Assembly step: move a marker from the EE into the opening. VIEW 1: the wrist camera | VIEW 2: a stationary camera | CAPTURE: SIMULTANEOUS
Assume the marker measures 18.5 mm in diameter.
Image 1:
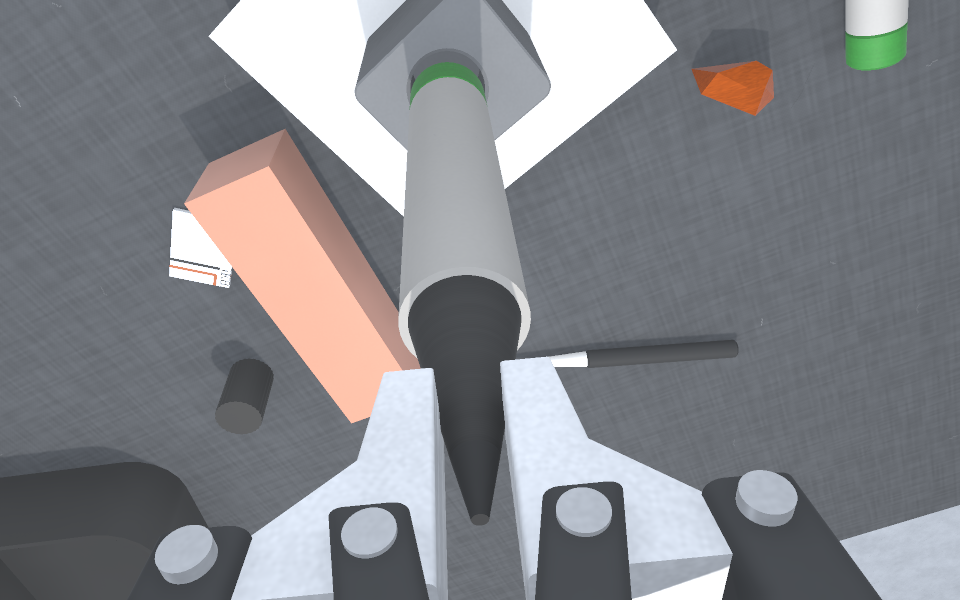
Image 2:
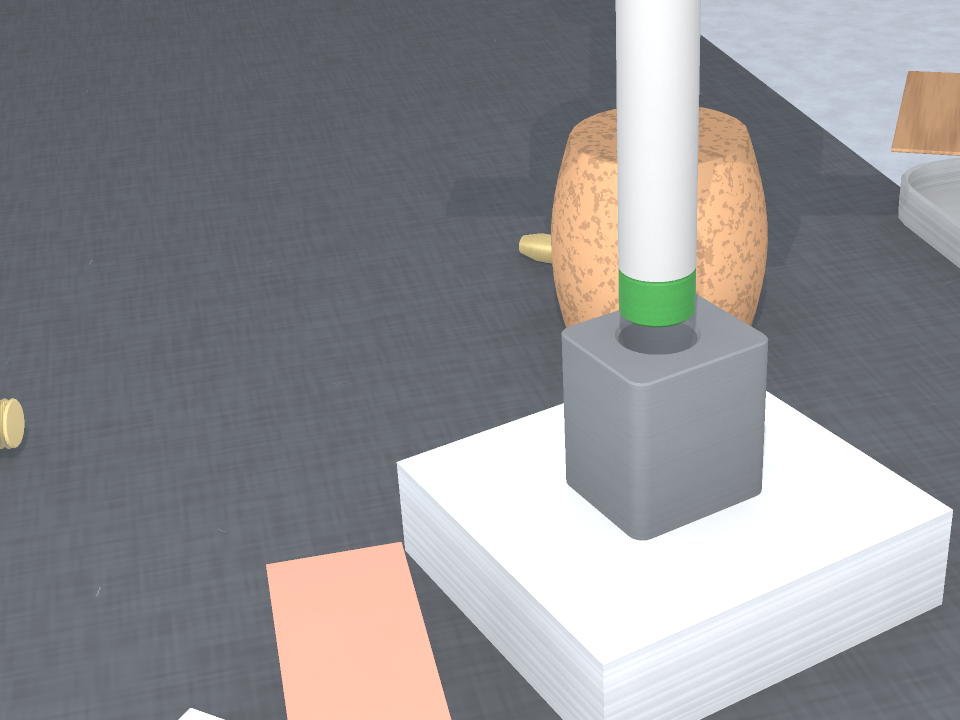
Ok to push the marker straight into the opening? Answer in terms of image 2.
Yes. It's lined up and straight, so push it straight in.
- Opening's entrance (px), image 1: (447, 90)
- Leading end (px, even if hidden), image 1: (447, 98)
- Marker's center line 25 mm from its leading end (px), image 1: (450, 137)
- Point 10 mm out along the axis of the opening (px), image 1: (448, 104)
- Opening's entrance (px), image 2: (657, 333)
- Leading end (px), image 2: (657, 311)
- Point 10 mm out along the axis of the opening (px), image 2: (657, 297)
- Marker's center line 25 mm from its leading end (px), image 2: (657, 217)
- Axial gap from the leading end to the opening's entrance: 6.1 mm
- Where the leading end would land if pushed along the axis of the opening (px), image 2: (656, 333)
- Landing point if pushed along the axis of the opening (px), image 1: (447, 90)

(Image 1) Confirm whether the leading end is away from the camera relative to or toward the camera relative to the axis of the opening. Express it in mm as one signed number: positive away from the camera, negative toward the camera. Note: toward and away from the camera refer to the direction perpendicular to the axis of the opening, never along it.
0.0
